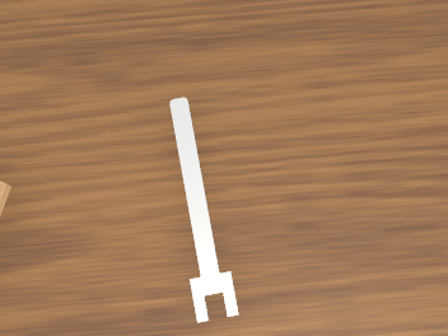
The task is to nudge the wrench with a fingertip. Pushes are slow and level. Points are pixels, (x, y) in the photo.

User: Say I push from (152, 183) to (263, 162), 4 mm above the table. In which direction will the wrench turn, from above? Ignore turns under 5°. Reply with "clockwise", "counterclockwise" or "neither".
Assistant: clockwise
